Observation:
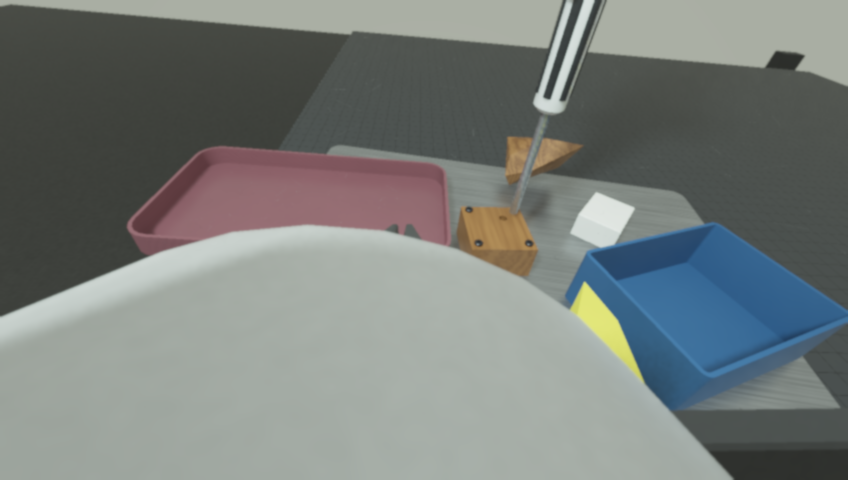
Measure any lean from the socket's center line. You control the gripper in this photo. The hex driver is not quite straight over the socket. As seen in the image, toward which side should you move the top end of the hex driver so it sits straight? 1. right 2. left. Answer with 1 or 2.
2

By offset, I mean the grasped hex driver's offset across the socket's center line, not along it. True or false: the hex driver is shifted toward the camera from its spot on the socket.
False

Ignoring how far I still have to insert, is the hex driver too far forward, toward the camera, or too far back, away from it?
It's too far back.

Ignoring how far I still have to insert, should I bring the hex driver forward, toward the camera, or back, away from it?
I should bring it forward.

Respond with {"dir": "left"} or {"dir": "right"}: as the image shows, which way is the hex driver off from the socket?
{"dir": "right"}

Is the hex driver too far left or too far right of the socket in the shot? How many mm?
Right, 6.1 mm

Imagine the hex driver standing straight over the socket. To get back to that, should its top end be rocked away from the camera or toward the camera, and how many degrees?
Away from the camera, 3 degrees.

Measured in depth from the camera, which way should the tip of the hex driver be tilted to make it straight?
Toward the camera

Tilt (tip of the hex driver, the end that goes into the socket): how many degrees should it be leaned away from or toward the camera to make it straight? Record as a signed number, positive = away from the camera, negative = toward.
-3°
